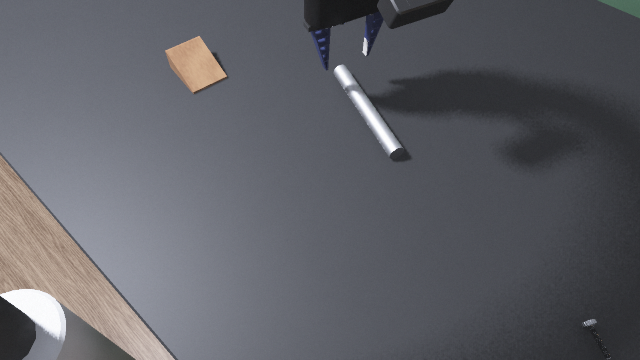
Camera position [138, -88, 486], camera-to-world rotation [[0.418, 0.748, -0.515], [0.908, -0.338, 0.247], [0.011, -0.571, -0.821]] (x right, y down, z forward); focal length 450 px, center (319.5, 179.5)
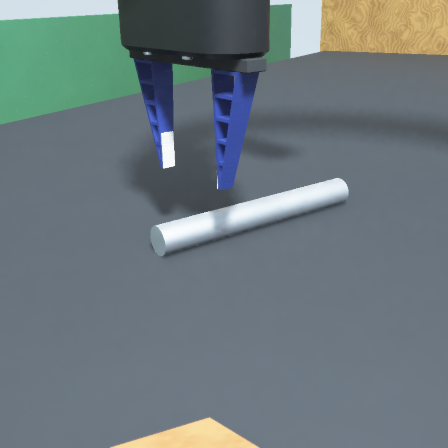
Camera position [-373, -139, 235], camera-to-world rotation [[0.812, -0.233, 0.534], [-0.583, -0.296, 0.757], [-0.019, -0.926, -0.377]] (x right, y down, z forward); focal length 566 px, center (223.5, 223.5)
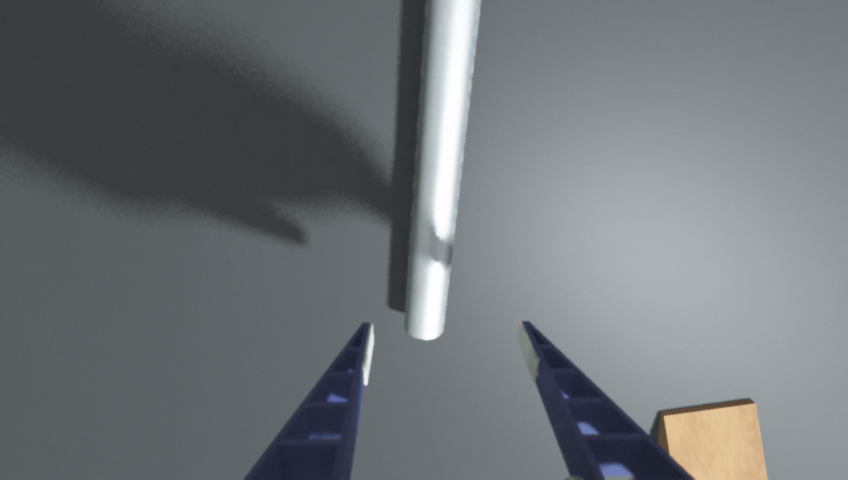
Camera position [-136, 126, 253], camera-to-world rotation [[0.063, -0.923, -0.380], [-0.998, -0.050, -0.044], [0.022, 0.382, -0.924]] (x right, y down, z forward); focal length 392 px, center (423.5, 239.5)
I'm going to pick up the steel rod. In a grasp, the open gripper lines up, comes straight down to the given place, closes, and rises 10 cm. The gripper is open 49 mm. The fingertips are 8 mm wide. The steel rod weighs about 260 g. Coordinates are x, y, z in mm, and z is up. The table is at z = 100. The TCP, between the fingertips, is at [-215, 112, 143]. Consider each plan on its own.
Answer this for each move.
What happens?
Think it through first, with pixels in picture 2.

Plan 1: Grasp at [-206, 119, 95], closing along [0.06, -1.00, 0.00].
Open fingertips: [179, 235] and [229, 260]
Their height above the table: -5 mm
Way in: a finger hits the table at [184, 226].
Answer: A finger hits the table on the way in.

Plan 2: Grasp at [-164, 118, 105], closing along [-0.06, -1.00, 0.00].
Open fingertips: [237, 205] and [283, 229]
Their height above the table: 5 mm
Way in: clear.
The fingers overlap it by 12 mm from their tips.
Width at the pads: 17 mm
Once gripped, the pads press on it head-on.
Weight: about 260 g
Center of mass: [258, 213], 2 mm horizontally from the middle of where it's gripped
The pads can hold that.
Answer: It's held firmly, and lifts cleanly.

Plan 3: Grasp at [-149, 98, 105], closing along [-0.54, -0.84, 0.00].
Open fingertips: [291, 207] and [305, 237]
Their height above the table: 5 mm
Way in: a finger hits the steel rod at [297, 189].
Answer: A finger hits the steel rod on the way in.
